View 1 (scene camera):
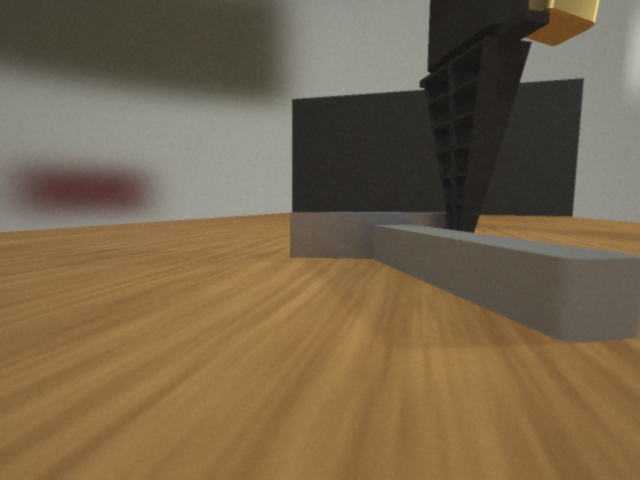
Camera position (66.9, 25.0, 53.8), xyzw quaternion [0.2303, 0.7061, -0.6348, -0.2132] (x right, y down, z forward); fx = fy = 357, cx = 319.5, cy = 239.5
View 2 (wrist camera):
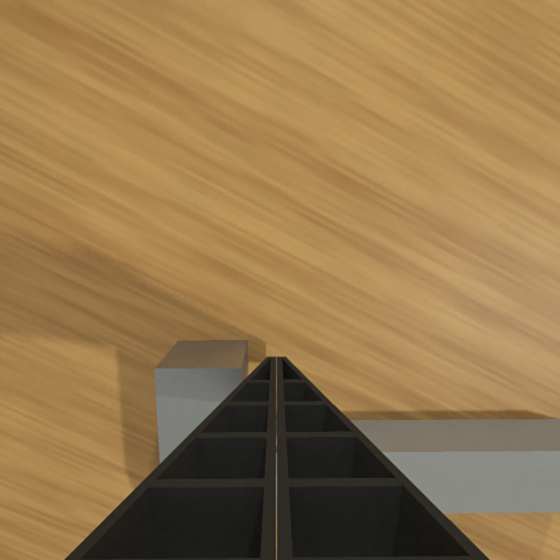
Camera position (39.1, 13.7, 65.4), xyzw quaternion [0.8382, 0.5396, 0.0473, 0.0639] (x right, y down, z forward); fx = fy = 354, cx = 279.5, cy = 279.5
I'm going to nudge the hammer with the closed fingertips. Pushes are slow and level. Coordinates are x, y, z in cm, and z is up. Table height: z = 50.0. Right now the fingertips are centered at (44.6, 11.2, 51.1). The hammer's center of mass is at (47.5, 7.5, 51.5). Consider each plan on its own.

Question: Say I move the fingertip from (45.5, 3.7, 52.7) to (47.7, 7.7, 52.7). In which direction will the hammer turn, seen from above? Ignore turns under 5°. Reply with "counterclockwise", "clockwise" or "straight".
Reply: straight

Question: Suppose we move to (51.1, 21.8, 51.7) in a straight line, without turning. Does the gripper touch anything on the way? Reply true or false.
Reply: false

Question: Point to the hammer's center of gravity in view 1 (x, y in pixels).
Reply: (392, 235)

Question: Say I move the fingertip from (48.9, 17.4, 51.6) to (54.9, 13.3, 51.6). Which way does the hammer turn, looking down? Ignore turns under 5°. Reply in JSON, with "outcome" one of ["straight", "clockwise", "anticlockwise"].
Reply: {"outcome": "clockwise"}

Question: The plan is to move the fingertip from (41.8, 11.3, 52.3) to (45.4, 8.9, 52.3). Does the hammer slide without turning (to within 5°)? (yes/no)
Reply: yes
